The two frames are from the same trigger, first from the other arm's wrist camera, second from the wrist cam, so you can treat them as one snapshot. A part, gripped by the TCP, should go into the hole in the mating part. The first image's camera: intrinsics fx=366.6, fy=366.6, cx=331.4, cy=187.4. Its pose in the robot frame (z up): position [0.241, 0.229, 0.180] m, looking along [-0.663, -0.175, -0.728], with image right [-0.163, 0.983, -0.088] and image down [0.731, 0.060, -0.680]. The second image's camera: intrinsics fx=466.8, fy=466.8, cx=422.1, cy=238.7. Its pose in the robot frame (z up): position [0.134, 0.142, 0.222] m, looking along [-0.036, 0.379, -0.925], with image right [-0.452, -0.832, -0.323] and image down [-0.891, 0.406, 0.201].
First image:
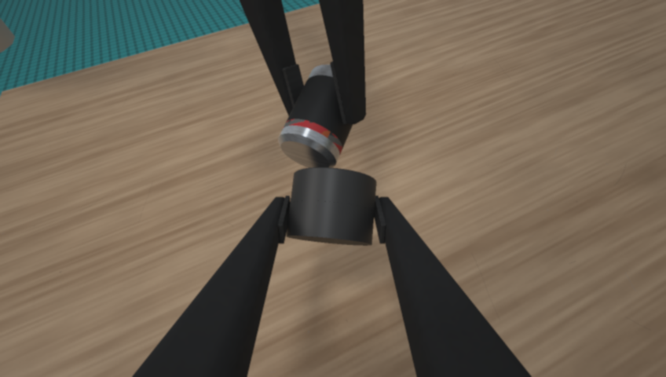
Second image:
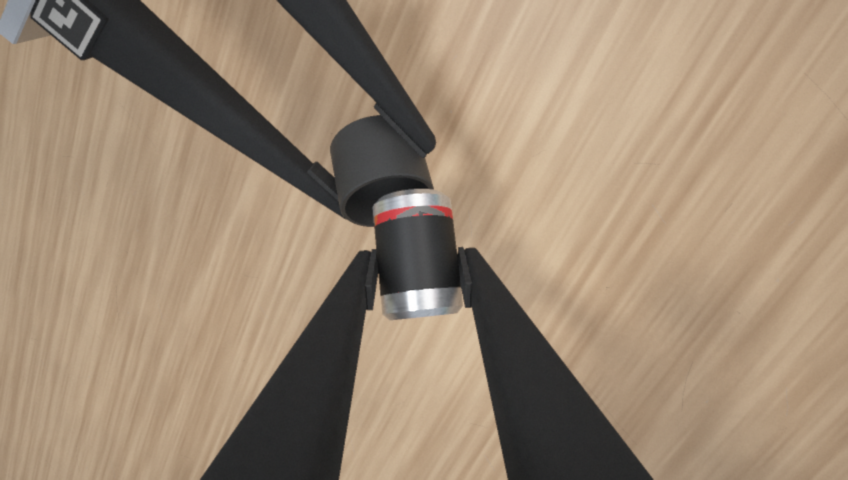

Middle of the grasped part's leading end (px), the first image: [304, 156]
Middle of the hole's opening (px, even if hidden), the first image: [335, 178]
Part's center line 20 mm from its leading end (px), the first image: [324, 113]
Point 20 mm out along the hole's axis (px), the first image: [339, 129]
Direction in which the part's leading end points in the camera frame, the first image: [-0.36, 0.87, -0.33]
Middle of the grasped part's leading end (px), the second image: [411, 198]
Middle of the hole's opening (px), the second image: [388, 203]
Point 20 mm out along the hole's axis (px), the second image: [400, 256]
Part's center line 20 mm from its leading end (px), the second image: [417, 262]
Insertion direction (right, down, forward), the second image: [-0.23, -0.87, 0.44]
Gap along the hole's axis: 6.5 mm
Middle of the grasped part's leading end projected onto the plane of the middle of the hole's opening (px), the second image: [406, 181]
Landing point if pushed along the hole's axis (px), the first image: [303, 172]
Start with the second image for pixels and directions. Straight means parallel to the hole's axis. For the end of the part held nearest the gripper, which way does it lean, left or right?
left
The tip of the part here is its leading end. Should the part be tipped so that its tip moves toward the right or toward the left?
Its tip should move toward the left.
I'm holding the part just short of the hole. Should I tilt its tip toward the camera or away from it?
Away from the camera.
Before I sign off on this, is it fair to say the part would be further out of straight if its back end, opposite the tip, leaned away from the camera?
Yes
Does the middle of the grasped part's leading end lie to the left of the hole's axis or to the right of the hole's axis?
Right
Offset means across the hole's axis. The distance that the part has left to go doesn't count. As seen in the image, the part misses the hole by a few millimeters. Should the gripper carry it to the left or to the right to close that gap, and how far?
To the left, 7.4 mm
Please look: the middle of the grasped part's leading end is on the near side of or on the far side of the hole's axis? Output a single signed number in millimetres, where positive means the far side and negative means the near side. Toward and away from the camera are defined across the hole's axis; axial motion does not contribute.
-10.3
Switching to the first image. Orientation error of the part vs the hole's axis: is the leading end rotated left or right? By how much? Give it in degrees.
Left, 16°
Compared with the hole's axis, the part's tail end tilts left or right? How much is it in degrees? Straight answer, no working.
Right, 16°
